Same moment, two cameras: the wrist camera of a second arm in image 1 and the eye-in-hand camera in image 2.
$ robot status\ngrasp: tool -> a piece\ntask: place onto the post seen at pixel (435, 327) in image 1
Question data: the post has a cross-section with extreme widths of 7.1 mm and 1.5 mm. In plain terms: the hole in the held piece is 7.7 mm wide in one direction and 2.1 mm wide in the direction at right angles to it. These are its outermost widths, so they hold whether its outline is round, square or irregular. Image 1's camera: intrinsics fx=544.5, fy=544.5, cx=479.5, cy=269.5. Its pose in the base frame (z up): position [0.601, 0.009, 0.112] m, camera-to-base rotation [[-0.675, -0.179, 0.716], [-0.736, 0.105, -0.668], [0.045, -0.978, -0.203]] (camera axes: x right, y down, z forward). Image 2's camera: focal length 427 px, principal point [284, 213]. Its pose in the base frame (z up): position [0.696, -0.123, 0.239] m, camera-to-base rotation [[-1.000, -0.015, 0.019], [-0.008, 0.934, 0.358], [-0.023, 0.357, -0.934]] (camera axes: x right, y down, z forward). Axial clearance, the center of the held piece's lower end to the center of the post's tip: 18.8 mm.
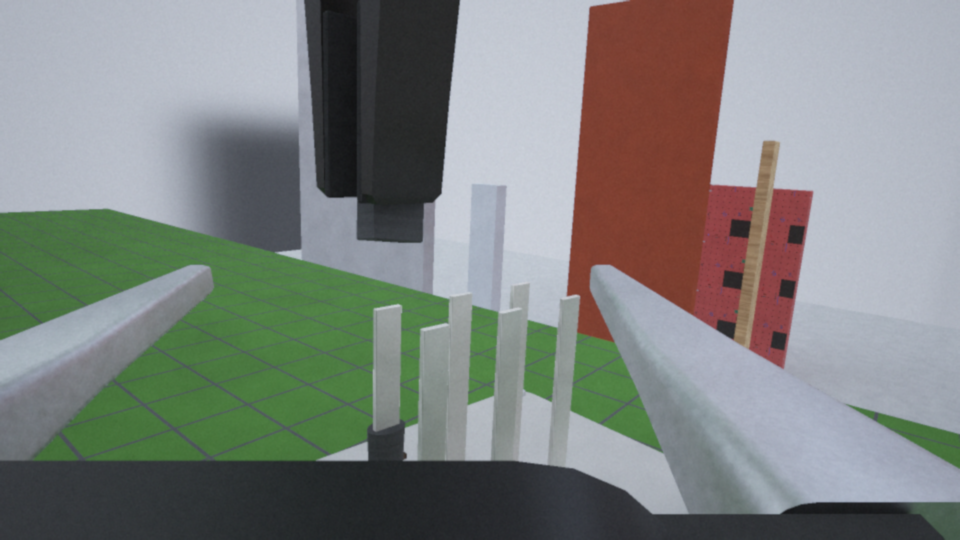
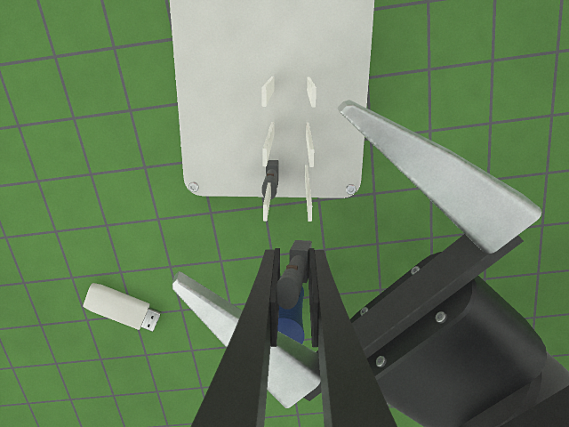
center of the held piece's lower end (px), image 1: [390, 241]
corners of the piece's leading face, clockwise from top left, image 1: [355, 240], [373, 239], [424, 242], [405, 243]
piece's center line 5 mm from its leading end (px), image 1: [390, 216]
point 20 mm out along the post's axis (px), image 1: [438, 234]
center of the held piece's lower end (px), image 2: [303, 255]
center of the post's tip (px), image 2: [310, 213]
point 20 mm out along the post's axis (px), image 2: [311, 233]
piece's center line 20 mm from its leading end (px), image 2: [294, 275]
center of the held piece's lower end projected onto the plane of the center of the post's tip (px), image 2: [302, 235]
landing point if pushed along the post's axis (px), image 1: [389, 331]
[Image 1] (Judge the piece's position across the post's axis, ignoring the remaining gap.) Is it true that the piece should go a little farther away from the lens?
Yes
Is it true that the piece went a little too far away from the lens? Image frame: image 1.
No
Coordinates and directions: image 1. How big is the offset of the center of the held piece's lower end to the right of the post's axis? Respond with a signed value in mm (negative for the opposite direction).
-9.6
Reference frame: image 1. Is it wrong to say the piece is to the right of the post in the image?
Yes
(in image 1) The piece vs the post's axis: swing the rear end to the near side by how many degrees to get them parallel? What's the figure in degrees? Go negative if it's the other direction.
12
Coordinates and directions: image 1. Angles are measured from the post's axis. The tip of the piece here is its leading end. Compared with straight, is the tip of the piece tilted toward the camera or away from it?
The tip is tilted 12° toward the camera.
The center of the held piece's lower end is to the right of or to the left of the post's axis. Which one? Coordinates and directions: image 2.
left
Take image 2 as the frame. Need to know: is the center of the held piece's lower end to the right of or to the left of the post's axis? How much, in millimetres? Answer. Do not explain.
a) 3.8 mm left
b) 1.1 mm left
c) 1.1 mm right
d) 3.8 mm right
a
